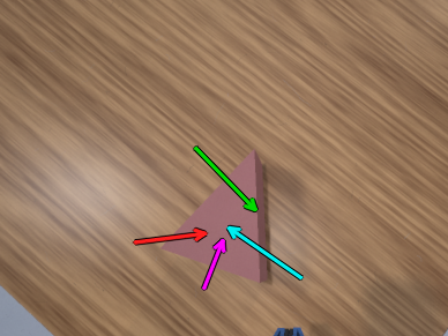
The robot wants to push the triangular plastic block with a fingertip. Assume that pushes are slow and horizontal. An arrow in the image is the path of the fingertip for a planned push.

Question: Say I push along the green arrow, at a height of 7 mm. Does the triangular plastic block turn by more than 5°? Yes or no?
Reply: Yes
